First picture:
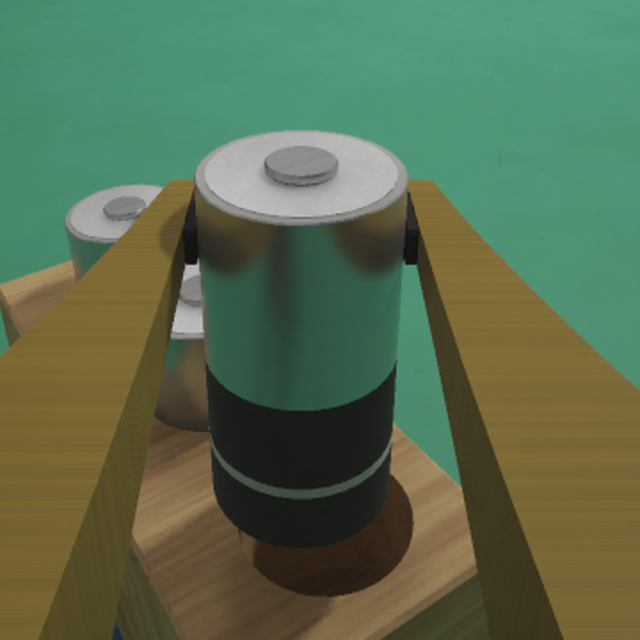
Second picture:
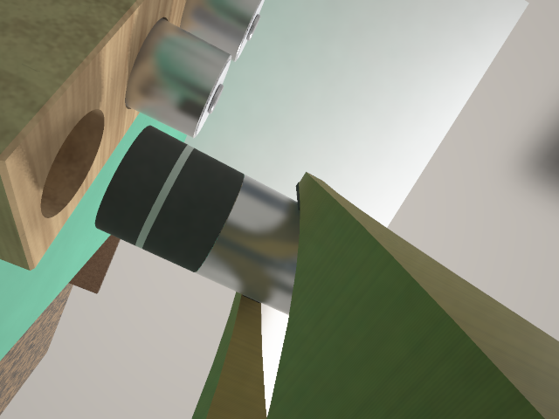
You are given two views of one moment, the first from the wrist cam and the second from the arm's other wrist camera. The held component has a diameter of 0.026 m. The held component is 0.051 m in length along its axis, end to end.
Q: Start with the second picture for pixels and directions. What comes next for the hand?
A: Swing the held component's tail end 2 degrees up in the image, pivoting on its tip. Move the held component 2 mm down in the image and 3 mm farther from the camera. Then slide it straight in.
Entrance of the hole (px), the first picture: (325, 516)
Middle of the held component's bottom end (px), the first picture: (301, 474)
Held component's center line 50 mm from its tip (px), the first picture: (301, 169)
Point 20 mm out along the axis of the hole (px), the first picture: (321, 418)
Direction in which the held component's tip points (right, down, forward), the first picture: [0.00, 0.91, 0.42]
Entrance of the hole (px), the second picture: (75, 163)
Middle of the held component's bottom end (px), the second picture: (123, 175)
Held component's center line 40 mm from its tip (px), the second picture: (277, 251)
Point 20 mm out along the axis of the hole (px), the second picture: (158, 200)
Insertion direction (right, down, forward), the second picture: [-0.89, -0.41, -0.18]
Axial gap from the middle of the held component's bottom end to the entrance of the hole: 11 mm
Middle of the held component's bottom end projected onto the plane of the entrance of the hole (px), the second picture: (75, 154)
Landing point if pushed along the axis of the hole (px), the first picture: (304, 528)

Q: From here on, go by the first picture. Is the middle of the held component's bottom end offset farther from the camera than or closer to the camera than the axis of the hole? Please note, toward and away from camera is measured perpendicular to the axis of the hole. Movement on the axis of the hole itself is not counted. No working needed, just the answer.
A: Closer
